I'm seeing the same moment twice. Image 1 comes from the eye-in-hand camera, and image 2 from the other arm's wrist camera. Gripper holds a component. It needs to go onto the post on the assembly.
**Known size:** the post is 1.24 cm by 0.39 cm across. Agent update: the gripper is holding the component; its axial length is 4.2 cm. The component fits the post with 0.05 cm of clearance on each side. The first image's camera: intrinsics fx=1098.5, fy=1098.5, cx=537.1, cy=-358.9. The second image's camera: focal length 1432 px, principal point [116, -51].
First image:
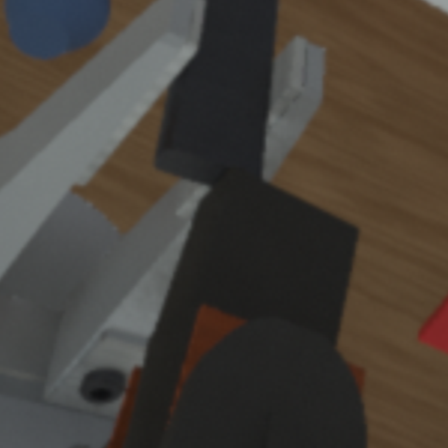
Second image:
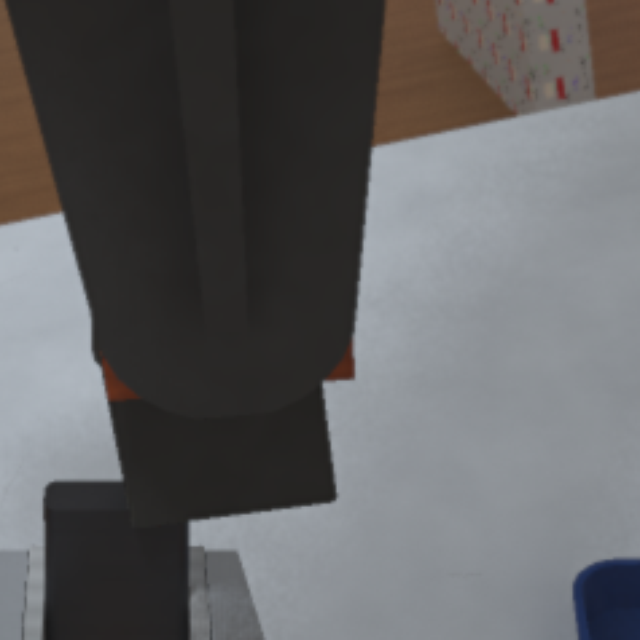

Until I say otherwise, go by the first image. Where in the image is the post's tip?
[208, 173]
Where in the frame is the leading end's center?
[280, 214]
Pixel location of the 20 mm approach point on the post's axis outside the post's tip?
[182, 358]
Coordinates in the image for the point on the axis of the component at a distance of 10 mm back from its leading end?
[256, 300]
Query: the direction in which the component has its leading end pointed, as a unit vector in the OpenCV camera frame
[0.04, -0.45, 0.89]
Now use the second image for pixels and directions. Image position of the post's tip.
[116, 495]
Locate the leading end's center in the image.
[230, 481]
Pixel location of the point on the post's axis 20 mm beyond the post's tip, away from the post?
[116, 285]
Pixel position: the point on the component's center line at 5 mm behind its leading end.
[222, 434]
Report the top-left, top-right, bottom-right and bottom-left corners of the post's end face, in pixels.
[44, 480], [188, 480], [191, 510], [42, 510]
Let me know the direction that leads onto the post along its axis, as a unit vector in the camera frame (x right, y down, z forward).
[0.00, 0.96, 0.28]
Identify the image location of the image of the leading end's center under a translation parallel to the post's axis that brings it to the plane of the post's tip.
[230, 498]
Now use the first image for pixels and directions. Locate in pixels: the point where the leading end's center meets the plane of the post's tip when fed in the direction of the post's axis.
[281, 200]
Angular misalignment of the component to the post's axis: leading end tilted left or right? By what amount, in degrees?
10° right
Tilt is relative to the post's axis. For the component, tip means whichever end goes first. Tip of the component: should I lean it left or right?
Left.
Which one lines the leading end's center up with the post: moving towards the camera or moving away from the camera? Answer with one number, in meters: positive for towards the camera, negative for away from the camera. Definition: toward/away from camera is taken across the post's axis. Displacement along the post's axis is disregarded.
0.0047
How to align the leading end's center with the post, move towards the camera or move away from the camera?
Towards
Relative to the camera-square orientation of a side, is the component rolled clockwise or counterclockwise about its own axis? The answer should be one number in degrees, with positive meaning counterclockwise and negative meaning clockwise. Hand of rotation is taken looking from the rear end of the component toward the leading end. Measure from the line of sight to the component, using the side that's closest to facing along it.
-21
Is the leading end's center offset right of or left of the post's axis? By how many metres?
0.0084 m right
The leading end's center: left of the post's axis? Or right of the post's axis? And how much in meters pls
0.0084 m right
